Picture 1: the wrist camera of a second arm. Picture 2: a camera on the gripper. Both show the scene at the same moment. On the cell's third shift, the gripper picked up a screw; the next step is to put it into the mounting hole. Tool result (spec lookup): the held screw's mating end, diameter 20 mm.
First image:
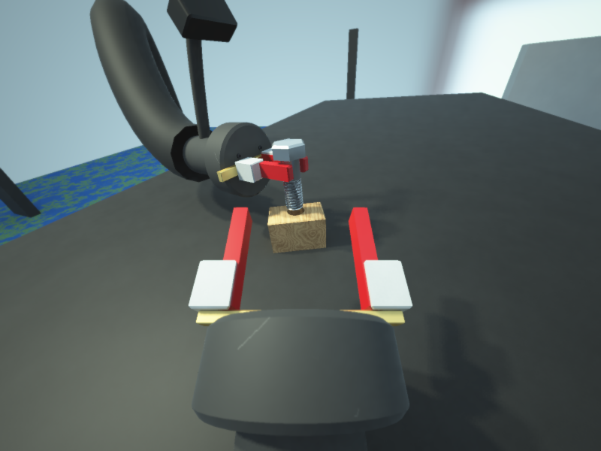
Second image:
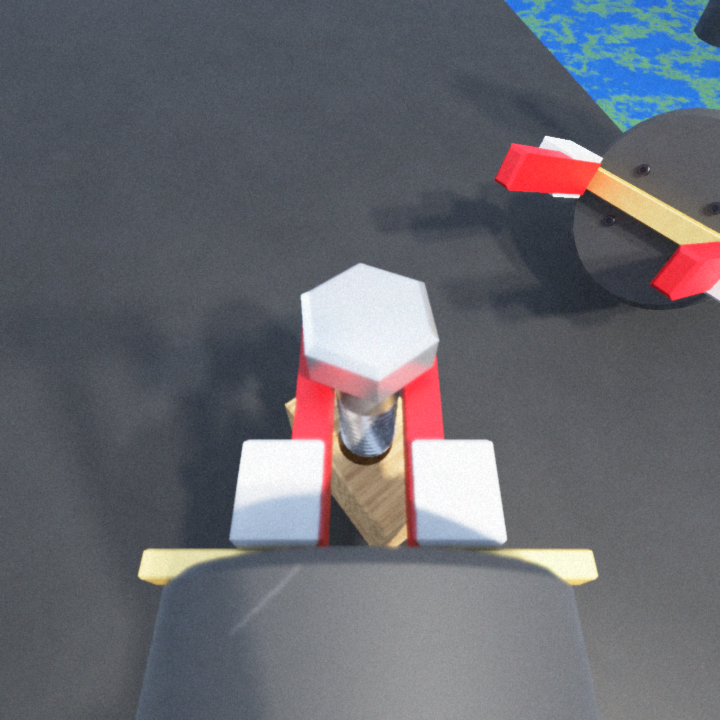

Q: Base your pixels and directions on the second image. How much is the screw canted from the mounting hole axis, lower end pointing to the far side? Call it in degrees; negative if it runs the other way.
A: +1
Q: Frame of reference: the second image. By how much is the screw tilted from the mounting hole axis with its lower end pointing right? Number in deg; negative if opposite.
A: +1
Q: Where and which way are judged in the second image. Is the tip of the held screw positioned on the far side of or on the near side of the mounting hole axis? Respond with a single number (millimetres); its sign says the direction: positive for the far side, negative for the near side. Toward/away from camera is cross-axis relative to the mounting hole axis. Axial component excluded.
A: 0
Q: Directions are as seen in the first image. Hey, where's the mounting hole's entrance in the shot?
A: (295, 210)
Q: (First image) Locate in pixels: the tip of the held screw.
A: (294, 206)
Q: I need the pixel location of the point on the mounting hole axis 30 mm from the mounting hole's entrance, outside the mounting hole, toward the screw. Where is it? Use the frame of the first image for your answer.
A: (293, 187)
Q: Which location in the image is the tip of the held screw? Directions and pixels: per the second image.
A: (367, 432)
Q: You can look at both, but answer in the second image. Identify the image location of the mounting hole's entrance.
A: (365, 439)
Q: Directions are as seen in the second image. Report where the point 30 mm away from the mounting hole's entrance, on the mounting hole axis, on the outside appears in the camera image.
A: (366, 401)
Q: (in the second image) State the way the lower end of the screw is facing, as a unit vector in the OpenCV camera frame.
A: [0.00, 0.53, 0.85]
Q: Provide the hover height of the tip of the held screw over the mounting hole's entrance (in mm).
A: 6 mm
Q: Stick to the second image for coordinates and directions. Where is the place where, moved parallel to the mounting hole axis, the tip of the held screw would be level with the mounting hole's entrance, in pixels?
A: (367, 439)
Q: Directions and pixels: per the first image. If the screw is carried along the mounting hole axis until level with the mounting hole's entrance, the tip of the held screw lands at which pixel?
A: (295, 211)
